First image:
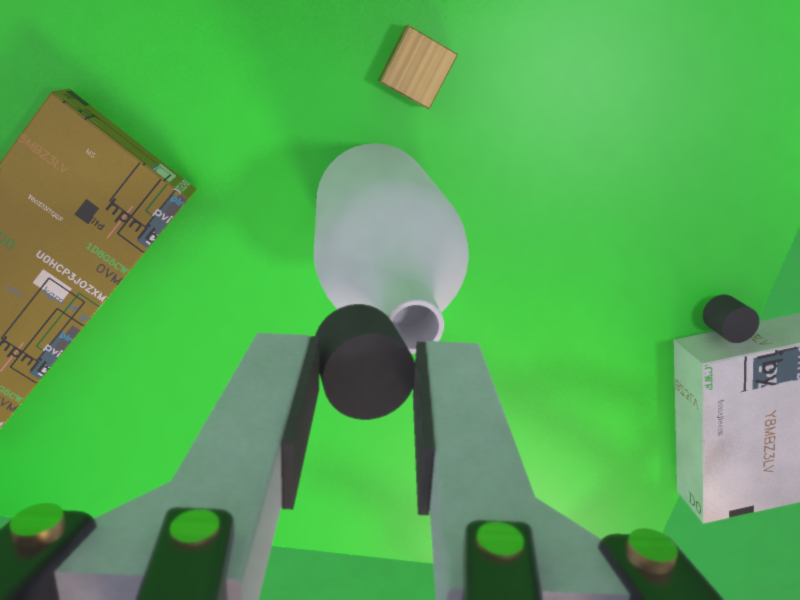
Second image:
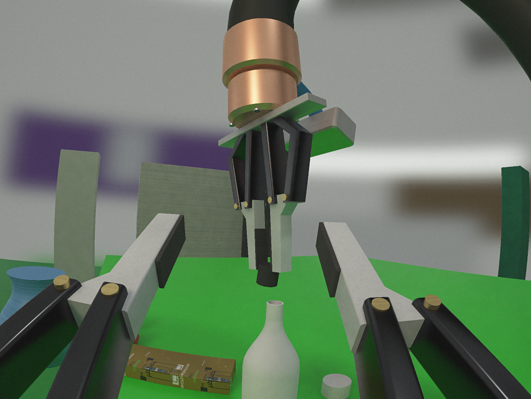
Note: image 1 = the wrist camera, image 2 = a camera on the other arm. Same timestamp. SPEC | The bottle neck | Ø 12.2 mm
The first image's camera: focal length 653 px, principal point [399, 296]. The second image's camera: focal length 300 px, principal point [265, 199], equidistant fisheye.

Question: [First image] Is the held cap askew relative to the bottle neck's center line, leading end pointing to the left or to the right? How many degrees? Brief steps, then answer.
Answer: Leading end at [355, 343]
10 mm back along its center line: [365, 365]
If it were straight, that would be at [358, 367]
The difference has a component of 7.0 px to the right
At about 5.76 px/mm, that's 7.0 / 5.76 = 1.2 mm
Its tail end leans asin(1.2 / 10) = 7° that way, so its leading end points to the left
So: 7 degrees left
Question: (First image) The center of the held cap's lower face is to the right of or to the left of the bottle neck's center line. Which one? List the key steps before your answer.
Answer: Leading end at [355, 343], bottle neck at [415, 327]
Gap along the axis ≈ 11.2 mm
Pushed straight on, it lands at [353, 320]
Its miss has a component of 59.0 px to the left
Scale that way ≈ 4.87 px/mm
Offset = 59.0 / 4.87 = 12.1 mm
So: left
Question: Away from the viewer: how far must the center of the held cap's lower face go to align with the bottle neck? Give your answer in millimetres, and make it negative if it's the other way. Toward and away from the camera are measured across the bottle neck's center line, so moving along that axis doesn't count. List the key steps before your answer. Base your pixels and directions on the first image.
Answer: The first image: leading end at [355, 343], bottle neck at [415, 327]
The second image: leading end at [266, 283], bottle neck at [275, 302]
Let g be the gap along the axis, d the offset away from the first image's camera, and s the offset to the right in the first image
s ≈ -12.1 mm
In the first image it looks -0.6 mm out along the axis: 0.42 g + 0.9 d + 0.1 s = -0.6
In the second image it looks 13.7 mm out along the axis: 0.96 g - 0.23 d - 0.17 s = 13.7
Solving: g = 11.1 mm, d = -4.5 mm
So: 4.5
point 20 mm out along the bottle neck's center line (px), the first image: [429, 371]
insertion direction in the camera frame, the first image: [-0.11, -0.35, 0.93]
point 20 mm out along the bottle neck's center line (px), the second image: [276, 275]
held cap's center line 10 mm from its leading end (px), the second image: [268, 271]
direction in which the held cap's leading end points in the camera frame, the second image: [-0.15, 0.99, 0.02]
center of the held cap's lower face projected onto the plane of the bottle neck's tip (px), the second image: [265, 298]
